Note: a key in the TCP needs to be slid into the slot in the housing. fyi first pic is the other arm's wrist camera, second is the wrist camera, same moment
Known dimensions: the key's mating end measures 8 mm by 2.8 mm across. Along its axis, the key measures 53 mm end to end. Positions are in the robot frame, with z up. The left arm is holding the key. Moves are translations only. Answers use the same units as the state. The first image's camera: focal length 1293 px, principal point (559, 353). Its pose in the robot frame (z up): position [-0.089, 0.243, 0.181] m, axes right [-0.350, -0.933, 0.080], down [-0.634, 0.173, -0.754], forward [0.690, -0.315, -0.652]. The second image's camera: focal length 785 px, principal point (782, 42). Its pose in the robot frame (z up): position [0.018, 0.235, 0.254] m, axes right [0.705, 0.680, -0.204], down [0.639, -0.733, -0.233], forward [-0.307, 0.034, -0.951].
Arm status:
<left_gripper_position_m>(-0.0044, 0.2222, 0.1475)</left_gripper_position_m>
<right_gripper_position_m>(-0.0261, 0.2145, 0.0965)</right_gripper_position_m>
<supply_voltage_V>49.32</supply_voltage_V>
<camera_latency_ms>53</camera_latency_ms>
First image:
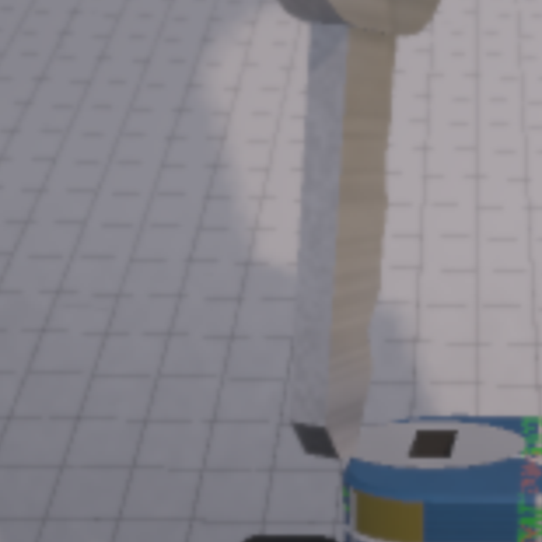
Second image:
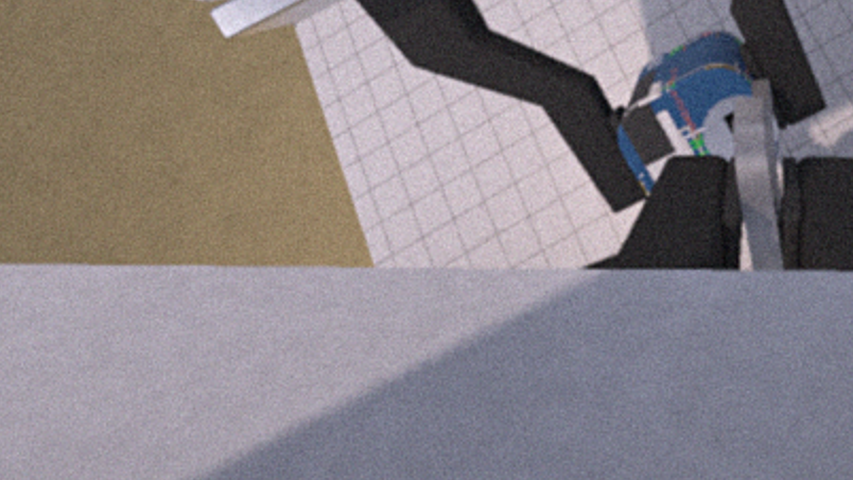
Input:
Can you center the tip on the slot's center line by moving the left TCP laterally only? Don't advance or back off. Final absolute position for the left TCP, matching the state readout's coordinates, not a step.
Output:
(-0.0035, 0.2142, 0.1458)

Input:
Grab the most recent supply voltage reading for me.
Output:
49.32 V
